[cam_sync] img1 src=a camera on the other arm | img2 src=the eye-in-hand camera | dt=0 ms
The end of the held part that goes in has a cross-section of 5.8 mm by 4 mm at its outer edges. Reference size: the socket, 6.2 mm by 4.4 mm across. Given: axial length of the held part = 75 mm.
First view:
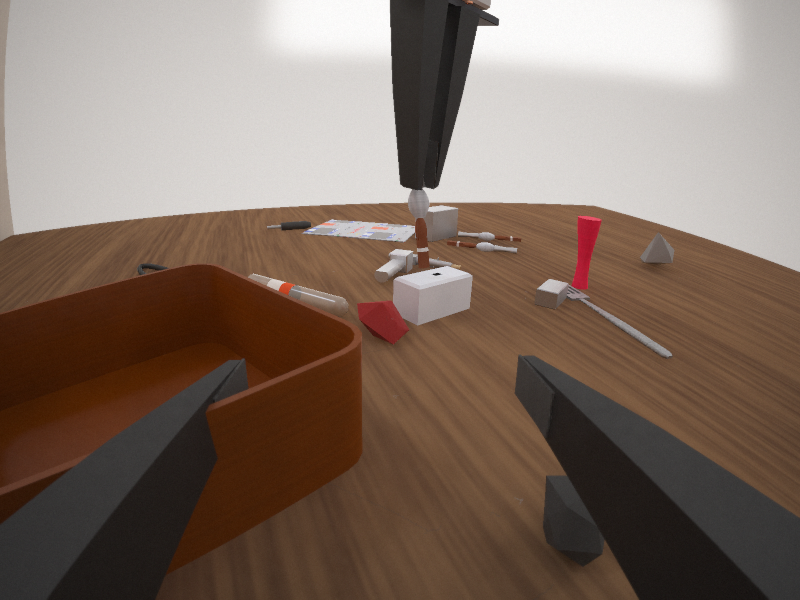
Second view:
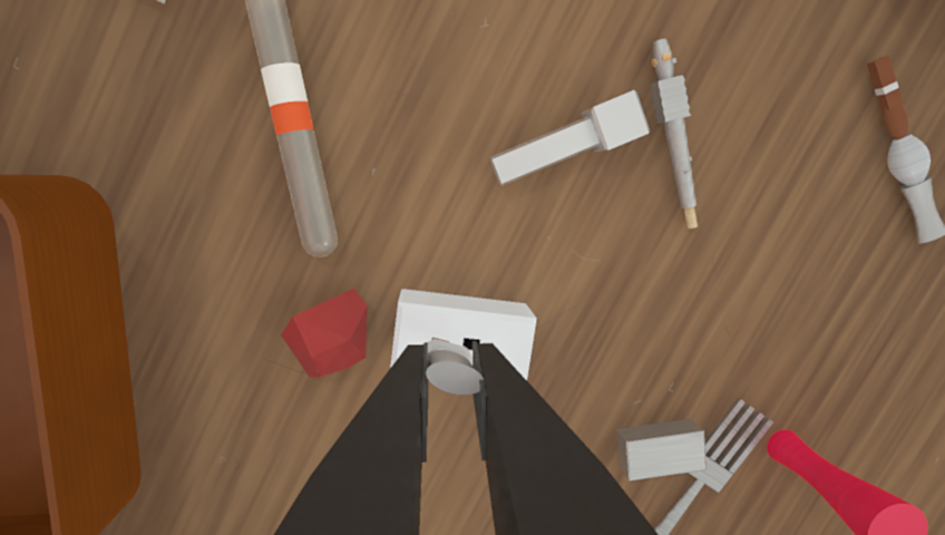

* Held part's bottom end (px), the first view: (424, 267)
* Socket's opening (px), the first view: (436, 274)
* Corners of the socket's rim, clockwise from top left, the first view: (431, 274), (437, 272), (442, 274), (435, 275)
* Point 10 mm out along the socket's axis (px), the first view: (437, 259)
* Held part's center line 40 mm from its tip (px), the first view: (418, 205)
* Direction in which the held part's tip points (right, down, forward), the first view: [0.09, 0.98, 0.20]
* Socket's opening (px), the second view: (471, 344)
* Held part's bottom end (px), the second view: (439, 344)
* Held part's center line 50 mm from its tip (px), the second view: (448, 363)
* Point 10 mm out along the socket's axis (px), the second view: (473, 353)
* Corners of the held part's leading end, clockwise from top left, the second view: (432, 336), (448, 340), (445, 352), (429, 348)
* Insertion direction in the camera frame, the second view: [-0.07, -0.16, 0.98]
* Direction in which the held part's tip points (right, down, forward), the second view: [-0.10, 0.04, 0.99]
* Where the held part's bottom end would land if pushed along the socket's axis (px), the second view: (438, 339)
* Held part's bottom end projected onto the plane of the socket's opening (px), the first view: (423, 277)
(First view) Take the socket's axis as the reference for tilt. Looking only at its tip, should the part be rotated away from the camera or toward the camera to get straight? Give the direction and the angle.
Away from the camera, 9°
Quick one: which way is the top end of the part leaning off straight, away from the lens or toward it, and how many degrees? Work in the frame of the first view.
Away from the lens, 9°
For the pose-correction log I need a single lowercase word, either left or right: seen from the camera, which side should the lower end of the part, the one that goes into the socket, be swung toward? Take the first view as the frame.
left
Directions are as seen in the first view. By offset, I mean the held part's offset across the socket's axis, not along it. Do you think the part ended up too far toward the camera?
Yes
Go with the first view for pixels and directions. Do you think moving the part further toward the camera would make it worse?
Yes
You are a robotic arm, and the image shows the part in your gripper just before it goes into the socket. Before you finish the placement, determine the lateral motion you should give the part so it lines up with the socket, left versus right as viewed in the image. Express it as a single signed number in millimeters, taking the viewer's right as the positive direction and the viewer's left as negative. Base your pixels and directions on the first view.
+8.5 mm
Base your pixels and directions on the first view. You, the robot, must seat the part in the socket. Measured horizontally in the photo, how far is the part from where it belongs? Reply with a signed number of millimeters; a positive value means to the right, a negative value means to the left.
-8.5 mm
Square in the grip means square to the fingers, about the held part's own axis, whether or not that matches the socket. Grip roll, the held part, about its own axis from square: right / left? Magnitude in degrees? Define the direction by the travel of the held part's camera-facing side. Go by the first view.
Left, 15 degrees
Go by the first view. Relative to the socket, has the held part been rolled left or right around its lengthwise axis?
Left
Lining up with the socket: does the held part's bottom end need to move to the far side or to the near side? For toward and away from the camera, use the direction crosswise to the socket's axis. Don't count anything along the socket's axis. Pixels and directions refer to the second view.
Far side
